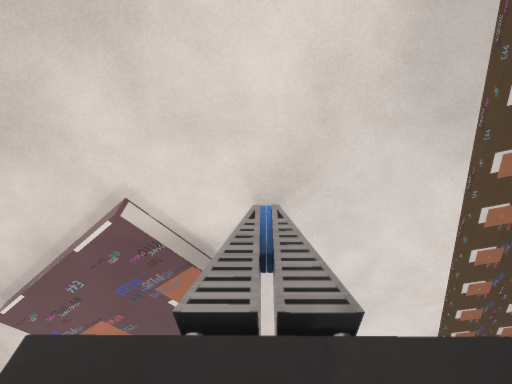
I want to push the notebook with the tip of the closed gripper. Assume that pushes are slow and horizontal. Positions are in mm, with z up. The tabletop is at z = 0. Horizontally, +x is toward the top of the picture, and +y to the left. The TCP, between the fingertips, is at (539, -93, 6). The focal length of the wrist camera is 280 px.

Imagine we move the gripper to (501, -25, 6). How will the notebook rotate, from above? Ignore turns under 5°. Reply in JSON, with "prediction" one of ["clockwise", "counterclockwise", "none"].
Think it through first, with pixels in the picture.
The push goes from (266, 214) to (130, 269).
In the picture, it goes mostly left.
The center of mass is at (119, 303).
The push's line passes above the center of mass.
Pushing left, above the center of mass, turns it counterclockwise.
Answer: {"prediction": "counterclockwise"}

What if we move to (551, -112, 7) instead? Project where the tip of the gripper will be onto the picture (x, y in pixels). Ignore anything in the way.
(315, 193)
